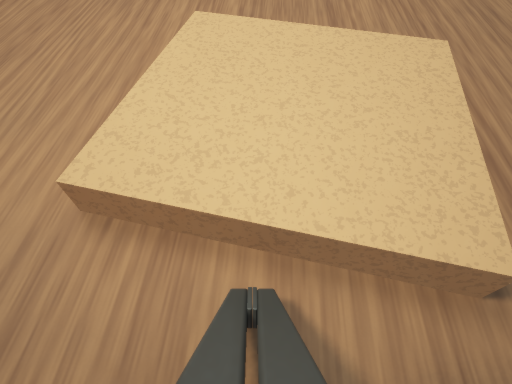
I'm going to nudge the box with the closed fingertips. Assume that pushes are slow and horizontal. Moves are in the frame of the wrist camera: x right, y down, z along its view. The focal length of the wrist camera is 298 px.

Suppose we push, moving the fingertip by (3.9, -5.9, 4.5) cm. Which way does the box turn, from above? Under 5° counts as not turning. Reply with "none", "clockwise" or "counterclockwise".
counterclockwise

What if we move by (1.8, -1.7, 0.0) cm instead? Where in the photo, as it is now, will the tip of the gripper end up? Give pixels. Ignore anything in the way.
(295, 255)
